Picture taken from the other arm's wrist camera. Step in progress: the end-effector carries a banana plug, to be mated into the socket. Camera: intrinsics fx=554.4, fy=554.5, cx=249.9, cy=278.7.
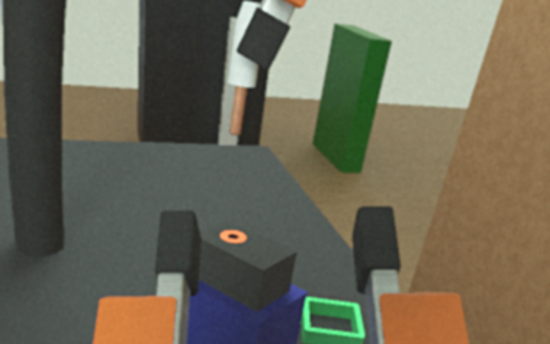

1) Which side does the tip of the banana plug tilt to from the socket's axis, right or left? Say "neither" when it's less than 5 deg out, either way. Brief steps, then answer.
Tip at (234, 134)
30 mm back along its center line: (246, 48)
If it were straight, that would be at (243, 48)
The difference has a component of 3.2 px right
At about 2.9 px/mm, that's 3.2 / 2.9 = 1.1 mm
Its rear end leans asin(1.1 / 30) = 2° that way, so its tip points left
=> neither
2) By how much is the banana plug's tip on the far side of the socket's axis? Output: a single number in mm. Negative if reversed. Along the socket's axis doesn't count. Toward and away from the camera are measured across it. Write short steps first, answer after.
Tip at (234, 134), socket at (233, 236)
Gap along the axis ≈ 42.4 mm
Pushed straight in, it lands at (223, 235)
Its miss has a component of 0.1 px towards the camera
Scale that way ≈ 1.11 px/mm
Offset = 0.1 / 1.11 = 0.1 mm
=> -0.1
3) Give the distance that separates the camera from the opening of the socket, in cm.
22.9 cm
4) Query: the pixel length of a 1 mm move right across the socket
2.4
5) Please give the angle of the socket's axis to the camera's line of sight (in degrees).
63 deg
